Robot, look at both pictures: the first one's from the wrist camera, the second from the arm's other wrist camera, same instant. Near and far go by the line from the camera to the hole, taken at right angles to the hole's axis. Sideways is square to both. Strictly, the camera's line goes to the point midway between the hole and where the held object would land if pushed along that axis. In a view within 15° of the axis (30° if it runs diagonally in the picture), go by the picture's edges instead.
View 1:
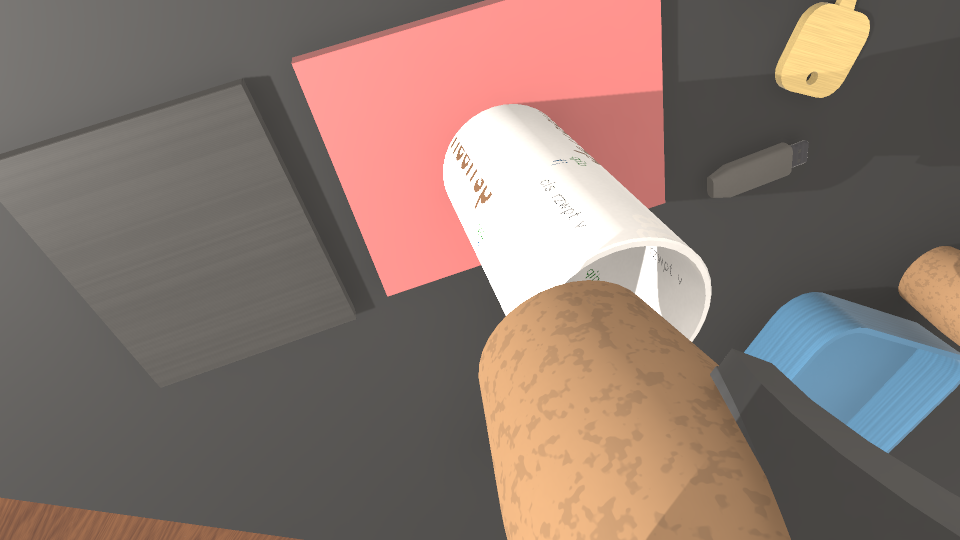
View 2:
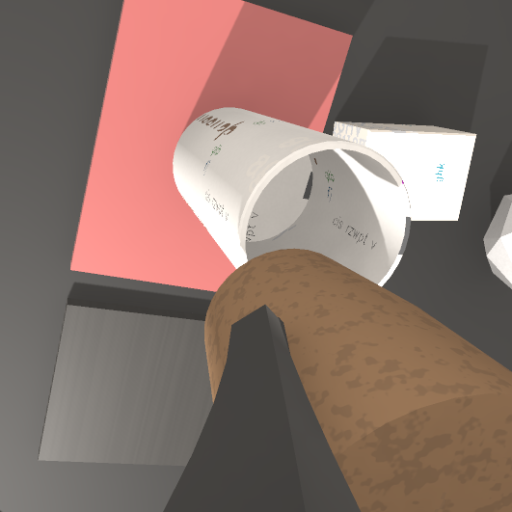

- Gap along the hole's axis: 12.5 mm
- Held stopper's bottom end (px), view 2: [283, 324]
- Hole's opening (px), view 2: [328, 234]
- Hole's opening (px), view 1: [621, 325]
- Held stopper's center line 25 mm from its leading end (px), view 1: [647, 498]
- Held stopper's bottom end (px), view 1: [568, 358]
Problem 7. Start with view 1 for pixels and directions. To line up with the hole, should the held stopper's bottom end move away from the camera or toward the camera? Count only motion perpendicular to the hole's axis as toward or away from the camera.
Away
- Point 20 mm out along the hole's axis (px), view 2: [385, 275]
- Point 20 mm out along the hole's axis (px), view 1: [680, 406]
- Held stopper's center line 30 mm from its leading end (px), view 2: [368, 449]
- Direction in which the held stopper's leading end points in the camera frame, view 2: [-0.18, -0.30, 0.94]
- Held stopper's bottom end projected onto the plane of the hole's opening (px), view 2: [259, 293]
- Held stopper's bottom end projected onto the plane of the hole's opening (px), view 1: [540, 309]
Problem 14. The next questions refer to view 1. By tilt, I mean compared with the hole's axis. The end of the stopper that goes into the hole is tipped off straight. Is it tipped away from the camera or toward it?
away
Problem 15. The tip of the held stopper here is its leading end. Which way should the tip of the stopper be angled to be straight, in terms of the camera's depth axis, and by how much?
Toward the camera, 2°
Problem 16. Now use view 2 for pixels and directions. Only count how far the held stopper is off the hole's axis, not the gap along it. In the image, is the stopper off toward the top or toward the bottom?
Bottom
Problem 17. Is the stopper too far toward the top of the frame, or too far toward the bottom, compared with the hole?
Too far toward the bottom
